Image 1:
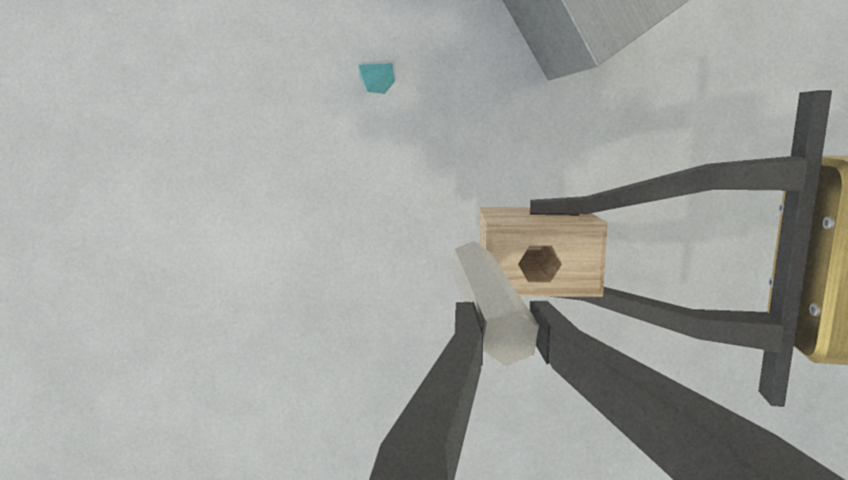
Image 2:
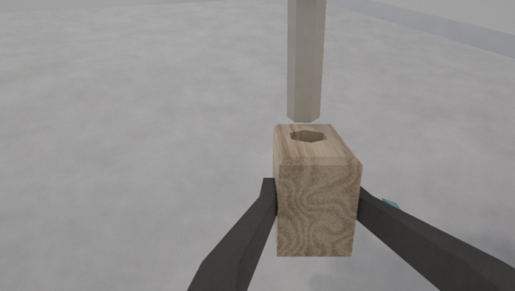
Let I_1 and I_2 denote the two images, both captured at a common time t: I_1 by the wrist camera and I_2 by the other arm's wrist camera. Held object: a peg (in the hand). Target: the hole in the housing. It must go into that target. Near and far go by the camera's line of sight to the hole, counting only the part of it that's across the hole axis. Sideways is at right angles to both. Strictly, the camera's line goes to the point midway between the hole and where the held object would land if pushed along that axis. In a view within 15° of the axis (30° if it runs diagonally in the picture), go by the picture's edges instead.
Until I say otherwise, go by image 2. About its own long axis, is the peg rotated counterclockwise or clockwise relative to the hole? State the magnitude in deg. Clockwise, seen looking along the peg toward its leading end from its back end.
21 degrees counterclockwise
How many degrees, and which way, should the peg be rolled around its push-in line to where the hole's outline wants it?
21° clockwise.
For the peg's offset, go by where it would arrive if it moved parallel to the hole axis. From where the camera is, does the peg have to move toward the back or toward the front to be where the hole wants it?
front
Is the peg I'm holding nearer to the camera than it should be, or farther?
It's farther than it should be.
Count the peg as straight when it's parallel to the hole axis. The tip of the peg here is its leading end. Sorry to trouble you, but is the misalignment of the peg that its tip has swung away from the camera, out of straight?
Yes
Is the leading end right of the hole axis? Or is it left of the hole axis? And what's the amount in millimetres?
2.7 mm left
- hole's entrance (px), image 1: (539, 264)
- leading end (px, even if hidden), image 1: (470, 260)
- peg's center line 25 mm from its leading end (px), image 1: (481, 281)
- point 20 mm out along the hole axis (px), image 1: (549, 278)
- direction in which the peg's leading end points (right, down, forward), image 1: [-0.06, -0.24, 0.97]
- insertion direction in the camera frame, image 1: [0.04, -0.21, 0.98]
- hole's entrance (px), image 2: (307, 136)
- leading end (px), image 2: (303, 117)
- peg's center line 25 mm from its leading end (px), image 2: (304, 70)
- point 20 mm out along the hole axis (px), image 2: (310, 91)
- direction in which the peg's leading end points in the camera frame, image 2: [0.03, 0.90, 0.44]
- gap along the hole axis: 0.9 mm
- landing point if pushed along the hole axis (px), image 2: (303, 119)
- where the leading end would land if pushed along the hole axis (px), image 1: (470, 260)
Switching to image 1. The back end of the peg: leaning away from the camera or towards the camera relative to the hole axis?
away
